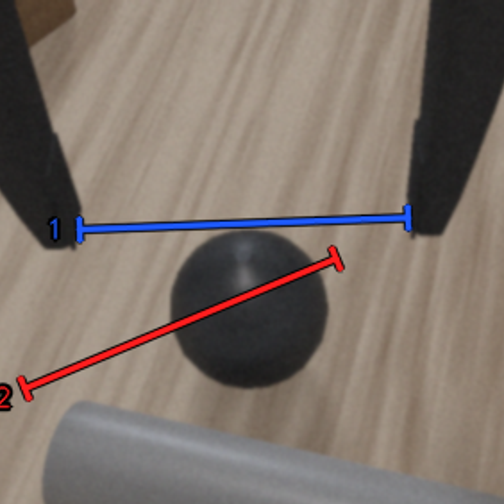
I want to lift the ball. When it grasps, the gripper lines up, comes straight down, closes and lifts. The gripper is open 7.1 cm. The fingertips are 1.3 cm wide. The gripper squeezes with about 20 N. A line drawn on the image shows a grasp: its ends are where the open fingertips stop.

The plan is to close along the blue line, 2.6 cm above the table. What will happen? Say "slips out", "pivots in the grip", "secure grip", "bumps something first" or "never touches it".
slips out
